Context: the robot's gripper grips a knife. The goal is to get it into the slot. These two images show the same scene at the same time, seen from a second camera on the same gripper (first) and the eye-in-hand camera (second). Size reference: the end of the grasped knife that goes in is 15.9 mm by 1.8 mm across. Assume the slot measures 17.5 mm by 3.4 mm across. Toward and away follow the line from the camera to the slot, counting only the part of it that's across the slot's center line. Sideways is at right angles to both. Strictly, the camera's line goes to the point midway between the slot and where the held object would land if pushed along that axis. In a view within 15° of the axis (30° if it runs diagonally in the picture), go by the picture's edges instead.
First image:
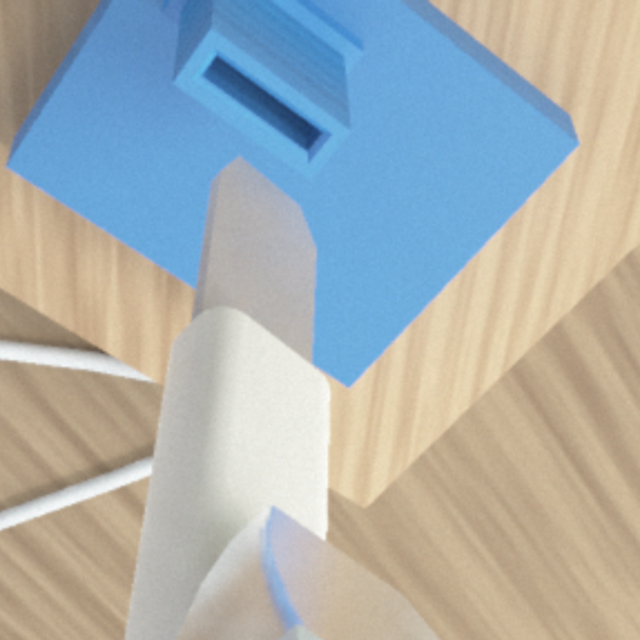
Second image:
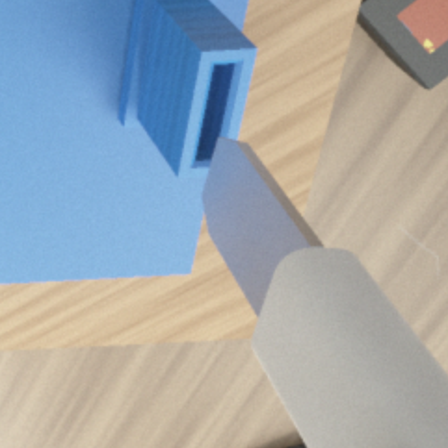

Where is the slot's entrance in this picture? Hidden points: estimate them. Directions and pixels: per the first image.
(262, 107)
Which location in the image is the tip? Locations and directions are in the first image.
(267, 183)
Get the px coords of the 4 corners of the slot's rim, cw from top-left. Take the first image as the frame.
(216, 57), (323, 135), (307, 155), (200, 78)
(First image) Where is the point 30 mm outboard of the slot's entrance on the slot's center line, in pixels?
(262, 219)
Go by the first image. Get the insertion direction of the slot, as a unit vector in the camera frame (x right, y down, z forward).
[0.03, -0.70, 0.71]
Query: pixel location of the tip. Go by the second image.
(212, 166)
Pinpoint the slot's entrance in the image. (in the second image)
(216, 115)
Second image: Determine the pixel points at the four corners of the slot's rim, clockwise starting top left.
(215, 66), (237, 65), (216, 162), (196, 163)
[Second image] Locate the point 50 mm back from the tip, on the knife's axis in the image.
(330, 345)
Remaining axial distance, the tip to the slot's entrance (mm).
11.0 mm
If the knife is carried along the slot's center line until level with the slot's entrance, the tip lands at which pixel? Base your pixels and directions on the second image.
(189, 136)
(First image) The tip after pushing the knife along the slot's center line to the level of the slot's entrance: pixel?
(267, 144)
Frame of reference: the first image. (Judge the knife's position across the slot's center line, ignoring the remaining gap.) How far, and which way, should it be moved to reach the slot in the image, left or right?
0.7 mm left
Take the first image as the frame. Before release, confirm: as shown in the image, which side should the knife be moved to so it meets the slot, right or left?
Left
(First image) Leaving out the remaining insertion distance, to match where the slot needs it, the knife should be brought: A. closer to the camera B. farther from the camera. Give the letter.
A
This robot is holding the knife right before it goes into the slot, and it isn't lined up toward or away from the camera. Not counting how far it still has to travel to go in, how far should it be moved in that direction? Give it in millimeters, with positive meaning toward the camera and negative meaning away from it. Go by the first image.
+5.1 mm
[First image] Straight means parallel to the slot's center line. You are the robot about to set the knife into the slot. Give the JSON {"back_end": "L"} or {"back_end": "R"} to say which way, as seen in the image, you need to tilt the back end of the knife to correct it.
{"back_end": "R"}
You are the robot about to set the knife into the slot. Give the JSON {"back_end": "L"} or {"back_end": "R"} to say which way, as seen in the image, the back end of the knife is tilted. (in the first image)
{"back_end": "L"}
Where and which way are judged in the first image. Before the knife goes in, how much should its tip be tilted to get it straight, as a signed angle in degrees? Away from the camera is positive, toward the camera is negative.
+1.9°
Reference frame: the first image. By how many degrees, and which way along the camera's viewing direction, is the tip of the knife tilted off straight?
1.9° toward the camera
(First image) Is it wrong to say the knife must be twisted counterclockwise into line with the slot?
No
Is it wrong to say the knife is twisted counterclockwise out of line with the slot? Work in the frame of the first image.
Yes
